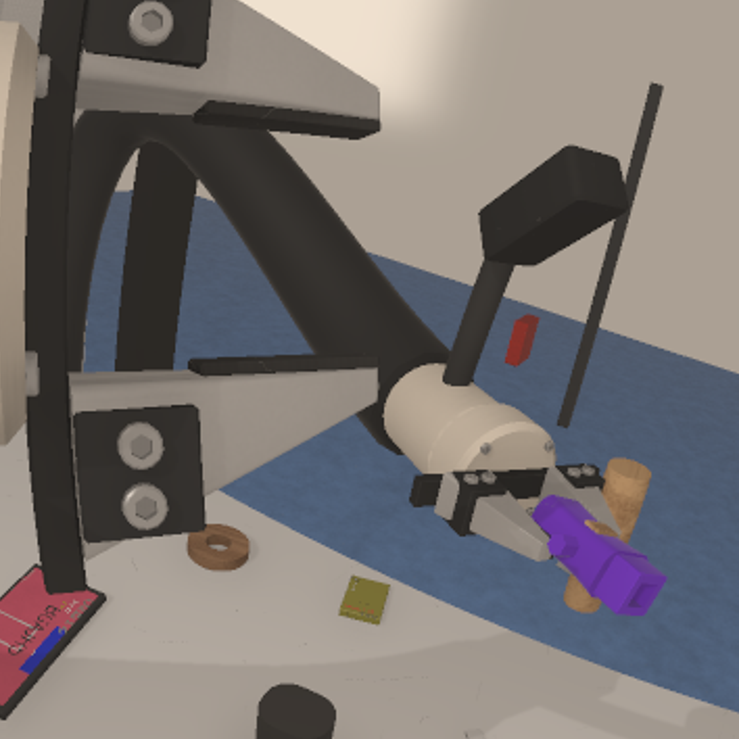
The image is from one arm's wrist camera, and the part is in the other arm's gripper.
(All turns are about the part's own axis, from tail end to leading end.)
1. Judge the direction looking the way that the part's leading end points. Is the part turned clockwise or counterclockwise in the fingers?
Counterclockwise
